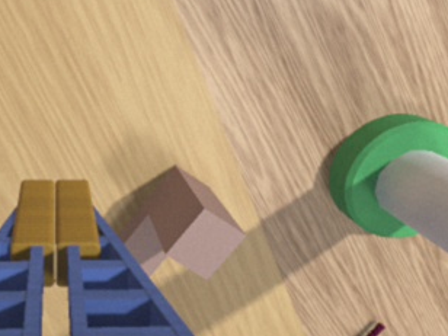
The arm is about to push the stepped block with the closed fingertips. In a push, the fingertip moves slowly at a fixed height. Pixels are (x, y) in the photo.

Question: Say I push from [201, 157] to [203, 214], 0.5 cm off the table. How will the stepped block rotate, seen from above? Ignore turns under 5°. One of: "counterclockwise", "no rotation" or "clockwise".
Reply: clockwise
